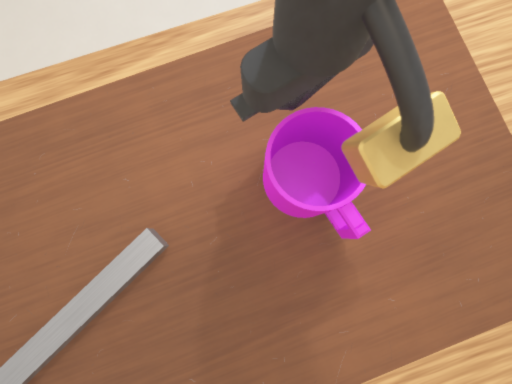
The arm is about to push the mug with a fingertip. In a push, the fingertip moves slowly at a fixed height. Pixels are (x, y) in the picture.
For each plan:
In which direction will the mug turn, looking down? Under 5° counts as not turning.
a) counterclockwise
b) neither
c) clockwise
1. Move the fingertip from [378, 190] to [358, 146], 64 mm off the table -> a
